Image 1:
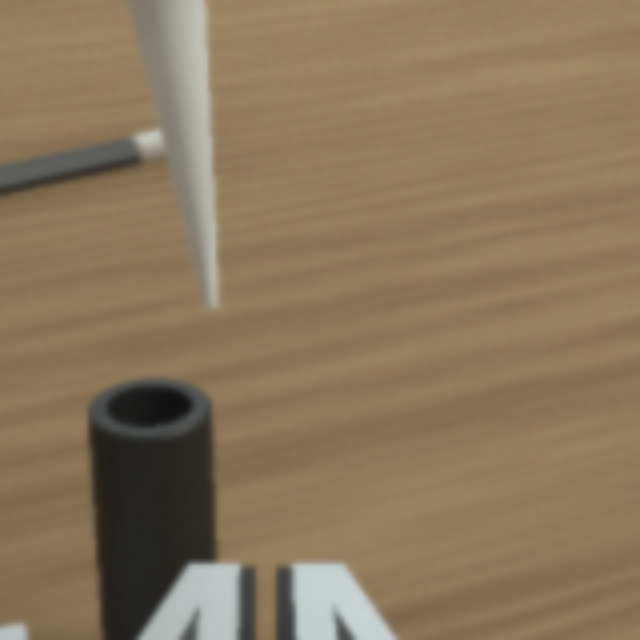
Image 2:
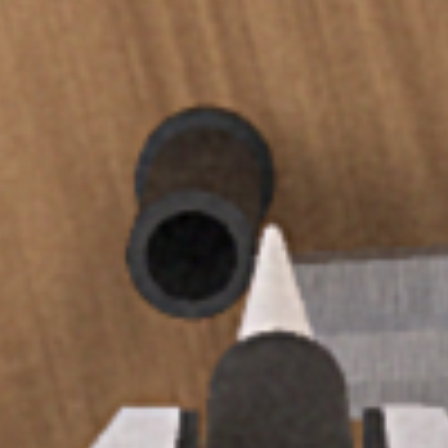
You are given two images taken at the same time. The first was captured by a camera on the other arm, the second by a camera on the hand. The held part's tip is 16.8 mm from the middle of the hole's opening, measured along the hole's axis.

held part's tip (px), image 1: (211, 305)
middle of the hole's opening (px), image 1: (149, 405)
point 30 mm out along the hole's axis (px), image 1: (138, 172)
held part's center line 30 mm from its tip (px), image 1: (174, 51)
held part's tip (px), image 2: (272, 234)
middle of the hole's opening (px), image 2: (191, 256)
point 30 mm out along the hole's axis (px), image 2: (178, 334)
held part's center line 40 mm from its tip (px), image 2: (277, 397)
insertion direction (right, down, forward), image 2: [0.02, -0.09, 1.00]
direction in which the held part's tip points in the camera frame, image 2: [0.01, -0.20, 0.98]
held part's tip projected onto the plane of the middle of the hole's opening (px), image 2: (272, 198)
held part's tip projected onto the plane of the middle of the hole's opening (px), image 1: (215, 438)

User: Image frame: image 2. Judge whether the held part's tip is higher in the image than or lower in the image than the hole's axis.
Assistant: higher

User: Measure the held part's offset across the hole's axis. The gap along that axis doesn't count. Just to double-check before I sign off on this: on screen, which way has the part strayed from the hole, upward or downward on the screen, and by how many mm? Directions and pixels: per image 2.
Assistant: Upward, 6.8 mm

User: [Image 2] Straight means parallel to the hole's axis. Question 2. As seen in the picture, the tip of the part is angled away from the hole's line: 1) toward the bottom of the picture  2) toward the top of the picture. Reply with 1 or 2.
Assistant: 2

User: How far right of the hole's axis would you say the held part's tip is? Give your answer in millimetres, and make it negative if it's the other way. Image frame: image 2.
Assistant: 9.2

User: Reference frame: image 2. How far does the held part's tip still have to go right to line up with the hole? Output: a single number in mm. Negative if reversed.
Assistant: -9.2
